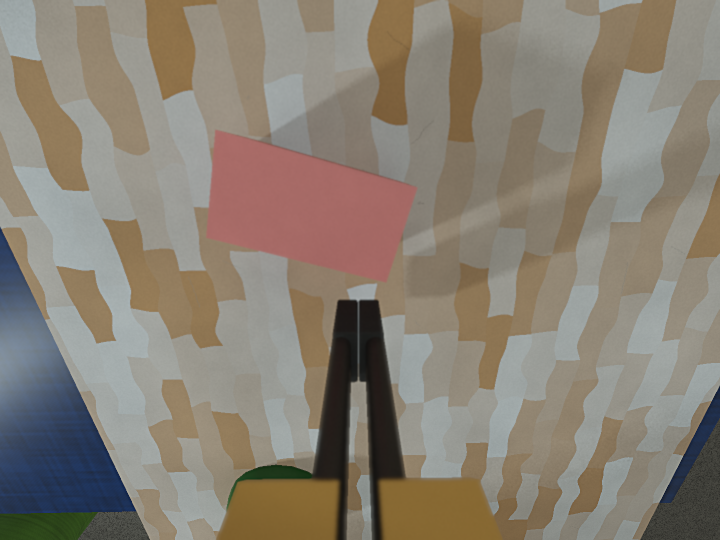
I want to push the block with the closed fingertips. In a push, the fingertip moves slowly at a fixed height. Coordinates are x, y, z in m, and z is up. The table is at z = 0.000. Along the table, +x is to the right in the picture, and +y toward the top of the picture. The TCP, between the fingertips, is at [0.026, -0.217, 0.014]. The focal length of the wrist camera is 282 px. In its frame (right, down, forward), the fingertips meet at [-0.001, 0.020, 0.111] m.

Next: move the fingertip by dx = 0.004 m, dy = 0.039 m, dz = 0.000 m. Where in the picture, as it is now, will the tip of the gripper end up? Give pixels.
[370, 222]

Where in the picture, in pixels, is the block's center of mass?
[316, 205]

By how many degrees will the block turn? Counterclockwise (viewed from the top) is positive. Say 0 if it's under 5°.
37

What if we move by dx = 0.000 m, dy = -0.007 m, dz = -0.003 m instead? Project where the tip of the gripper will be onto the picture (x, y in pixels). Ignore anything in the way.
[358, 331]

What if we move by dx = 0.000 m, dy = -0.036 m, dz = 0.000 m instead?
[358, 393]

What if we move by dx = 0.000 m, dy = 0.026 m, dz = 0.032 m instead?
[359, 296]

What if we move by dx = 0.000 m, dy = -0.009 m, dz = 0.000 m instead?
[358, 340]

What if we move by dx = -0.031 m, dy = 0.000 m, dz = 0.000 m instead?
[278, 321]

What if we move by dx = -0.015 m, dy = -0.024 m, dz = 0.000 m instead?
[322, 371]
